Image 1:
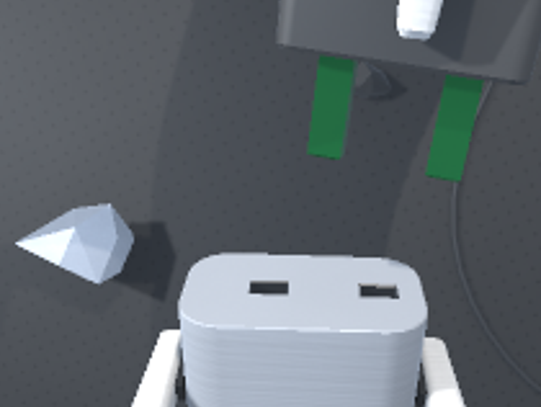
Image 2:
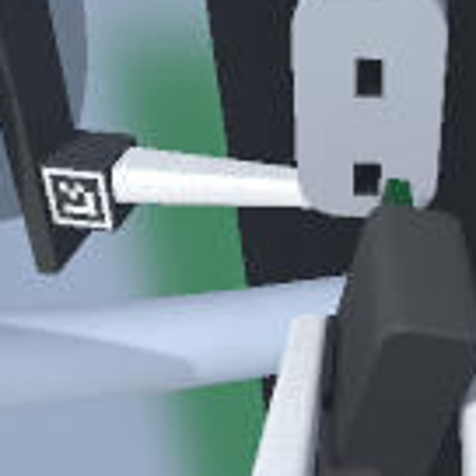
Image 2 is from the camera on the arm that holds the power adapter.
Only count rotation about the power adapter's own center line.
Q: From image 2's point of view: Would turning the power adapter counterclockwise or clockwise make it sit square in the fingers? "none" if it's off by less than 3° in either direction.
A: counterclockwise

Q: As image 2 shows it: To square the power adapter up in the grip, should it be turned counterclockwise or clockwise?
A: counterclockwise

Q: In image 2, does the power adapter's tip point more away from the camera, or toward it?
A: away

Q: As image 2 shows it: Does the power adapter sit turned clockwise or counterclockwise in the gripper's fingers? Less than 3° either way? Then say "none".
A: clockwise

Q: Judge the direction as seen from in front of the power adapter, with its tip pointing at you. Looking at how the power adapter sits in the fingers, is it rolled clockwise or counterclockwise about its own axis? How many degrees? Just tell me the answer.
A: 15° counterclockwise
